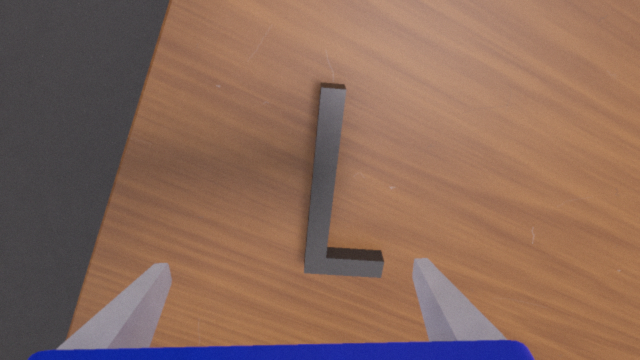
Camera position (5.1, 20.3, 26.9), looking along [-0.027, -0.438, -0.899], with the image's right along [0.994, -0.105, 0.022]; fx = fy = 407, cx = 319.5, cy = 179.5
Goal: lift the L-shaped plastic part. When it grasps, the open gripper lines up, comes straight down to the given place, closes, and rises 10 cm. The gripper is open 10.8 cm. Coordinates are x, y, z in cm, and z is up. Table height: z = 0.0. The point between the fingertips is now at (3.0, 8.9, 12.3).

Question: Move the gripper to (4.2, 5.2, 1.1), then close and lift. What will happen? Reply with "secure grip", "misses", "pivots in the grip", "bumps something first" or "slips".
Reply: secure grip

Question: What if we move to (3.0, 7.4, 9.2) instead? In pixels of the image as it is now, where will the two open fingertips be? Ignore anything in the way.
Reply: (196, 256) and (399, 253)

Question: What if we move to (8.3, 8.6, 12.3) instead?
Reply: (289, 266) and (531, 262)

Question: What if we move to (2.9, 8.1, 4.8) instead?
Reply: (210, 204) and (384, 201)
